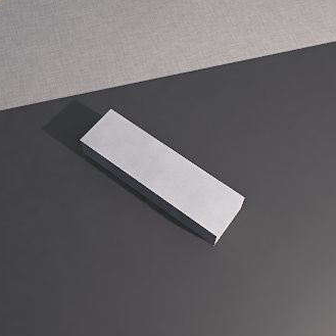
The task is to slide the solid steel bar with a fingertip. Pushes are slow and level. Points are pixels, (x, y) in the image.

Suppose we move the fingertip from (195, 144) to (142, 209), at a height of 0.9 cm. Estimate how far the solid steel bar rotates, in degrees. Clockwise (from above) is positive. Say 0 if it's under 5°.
28
